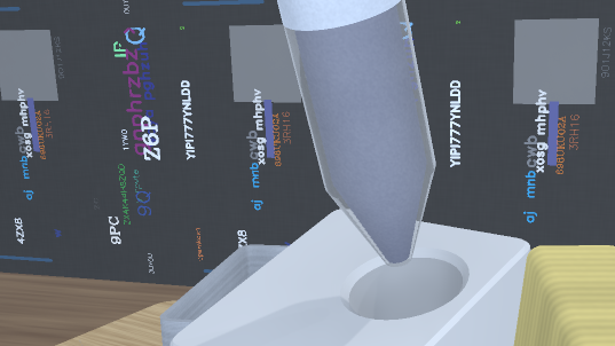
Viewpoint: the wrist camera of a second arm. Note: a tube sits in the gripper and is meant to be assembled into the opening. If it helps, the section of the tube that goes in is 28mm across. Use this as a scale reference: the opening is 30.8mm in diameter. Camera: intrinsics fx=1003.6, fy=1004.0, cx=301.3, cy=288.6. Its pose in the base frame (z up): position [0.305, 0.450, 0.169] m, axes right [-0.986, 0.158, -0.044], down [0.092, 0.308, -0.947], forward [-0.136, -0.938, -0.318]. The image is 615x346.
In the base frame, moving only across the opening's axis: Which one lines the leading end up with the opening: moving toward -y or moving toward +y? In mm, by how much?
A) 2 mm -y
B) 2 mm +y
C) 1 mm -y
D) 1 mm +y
A
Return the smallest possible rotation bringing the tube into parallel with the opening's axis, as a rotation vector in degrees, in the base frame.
[0, 0, 0]
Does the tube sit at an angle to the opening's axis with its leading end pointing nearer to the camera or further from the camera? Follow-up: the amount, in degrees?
0 degrees
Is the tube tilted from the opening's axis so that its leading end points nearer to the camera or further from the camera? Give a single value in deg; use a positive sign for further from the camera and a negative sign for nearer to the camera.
0
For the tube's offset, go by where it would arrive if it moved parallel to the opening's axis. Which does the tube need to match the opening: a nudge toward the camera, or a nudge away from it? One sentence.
It needs a nudge away from the camera.
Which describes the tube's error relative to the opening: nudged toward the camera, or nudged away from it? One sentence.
It's nudged toward the camera.
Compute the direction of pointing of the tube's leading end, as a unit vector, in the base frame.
[-0.23, -0.18, -0.96]
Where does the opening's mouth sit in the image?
x=403, y=282
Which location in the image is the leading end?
x=398, y=259
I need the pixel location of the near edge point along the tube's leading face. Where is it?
x=400, y=266
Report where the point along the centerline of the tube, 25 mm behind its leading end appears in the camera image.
x=379, y=174
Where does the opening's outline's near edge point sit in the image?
x=410, y=312
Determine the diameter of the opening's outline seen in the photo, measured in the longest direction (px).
116 px
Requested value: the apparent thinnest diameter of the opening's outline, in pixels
60 px
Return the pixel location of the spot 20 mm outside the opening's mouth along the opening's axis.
x=389, y=216
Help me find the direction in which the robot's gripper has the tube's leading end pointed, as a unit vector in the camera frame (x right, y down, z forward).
[0.24, 0.83, 0.50]
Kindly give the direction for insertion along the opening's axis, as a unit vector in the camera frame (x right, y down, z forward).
[0.24, 0.83, 0.50]
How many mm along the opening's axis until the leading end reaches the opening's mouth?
8 mm
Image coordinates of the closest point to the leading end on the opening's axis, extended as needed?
x=397, y=255
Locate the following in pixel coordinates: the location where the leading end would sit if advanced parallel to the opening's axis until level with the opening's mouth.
x=404, y=286
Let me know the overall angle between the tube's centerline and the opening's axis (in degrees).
0 degrees
